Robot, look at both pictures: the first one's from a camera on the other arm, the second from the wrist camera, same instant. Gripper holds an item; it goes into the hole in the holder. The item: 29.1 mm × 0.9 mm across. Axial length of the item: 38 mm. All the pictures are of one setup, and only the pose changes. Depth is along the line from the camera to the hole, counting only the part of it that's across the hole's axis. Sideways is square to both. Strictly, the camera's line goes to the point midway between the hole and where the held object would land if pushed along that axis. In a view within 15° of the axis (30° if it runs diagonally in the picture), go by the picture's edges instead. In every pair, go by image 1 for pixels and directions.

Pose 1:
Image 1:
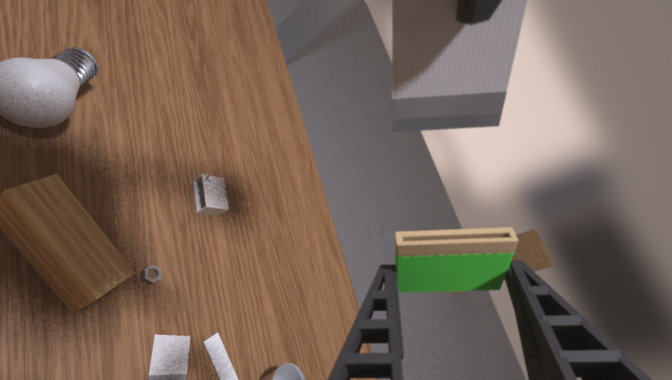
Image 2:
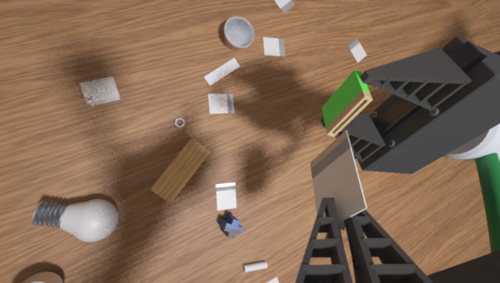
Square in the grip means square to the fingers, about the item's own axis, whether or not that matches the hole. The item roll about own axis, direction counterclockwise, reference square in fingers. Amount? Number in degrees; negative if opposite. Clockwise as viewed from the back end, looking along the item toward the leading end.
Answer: -29
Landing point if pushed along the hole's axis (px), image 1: (436, 196)

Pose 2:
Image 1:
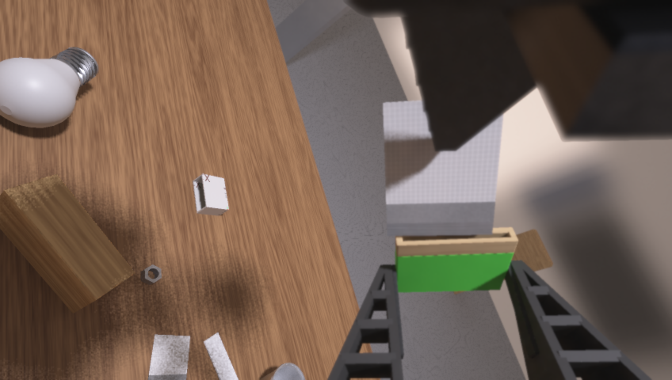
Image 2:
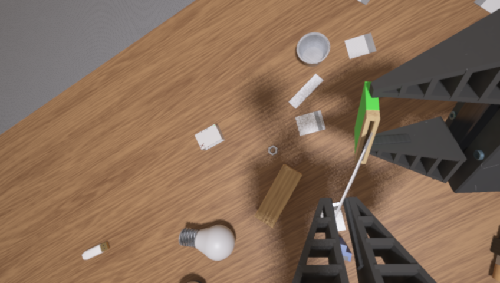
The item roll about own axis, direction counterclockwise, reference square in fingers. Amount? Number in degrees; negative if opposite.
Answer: +1
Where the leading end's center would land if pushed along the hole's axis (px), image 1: (438, 237)

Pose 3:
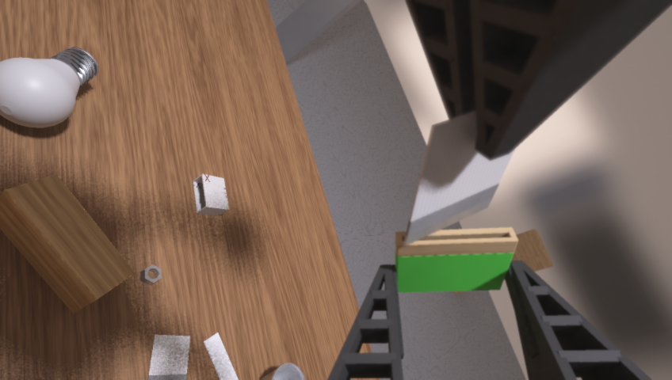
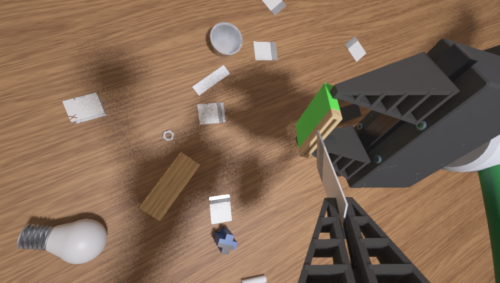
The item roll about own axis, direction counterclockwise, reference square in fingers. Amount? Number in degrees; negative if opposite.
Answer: +4
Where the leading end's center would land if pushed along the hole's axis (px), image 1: (445, 237)

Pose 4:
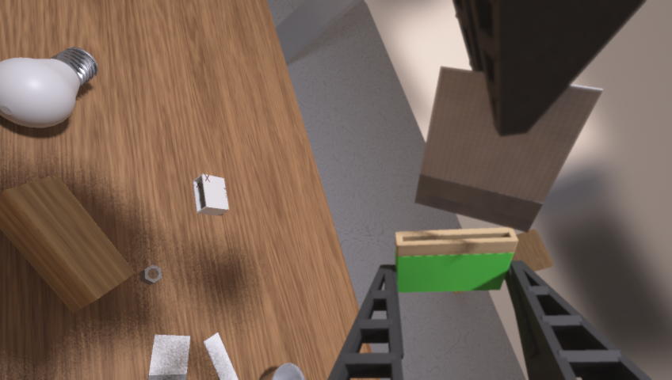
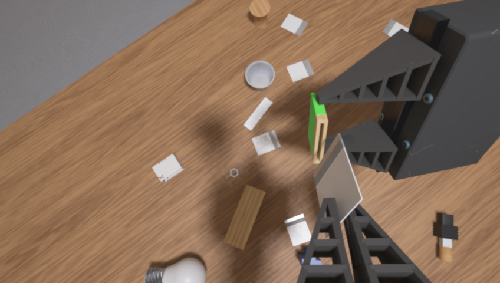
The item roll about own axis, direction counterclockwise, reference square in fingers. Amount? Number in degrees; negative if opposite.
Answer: -21
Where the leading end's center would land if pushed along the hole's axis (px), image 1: (463, 239)

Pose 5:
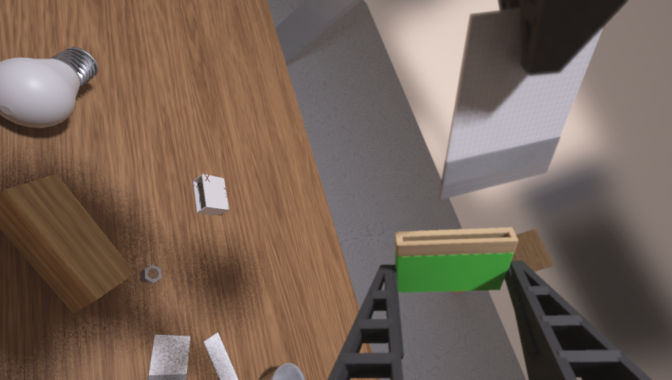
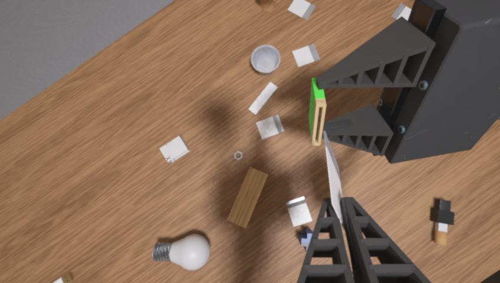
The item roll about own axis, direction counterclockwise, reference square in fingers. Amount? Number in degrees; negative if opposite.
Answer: +19
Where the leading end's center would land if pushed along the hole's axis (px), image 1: (478, 245)

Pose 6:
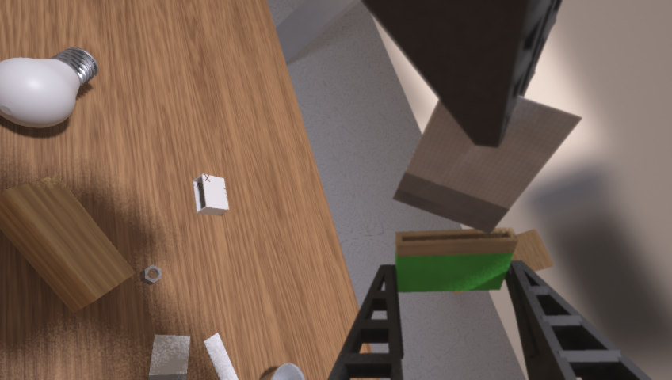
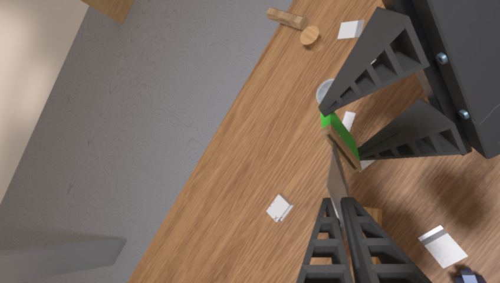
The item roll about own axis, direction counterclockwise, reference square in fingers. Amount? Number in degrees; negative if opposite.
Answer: +18
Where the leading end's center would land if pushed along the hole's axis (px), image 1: (439, 228)
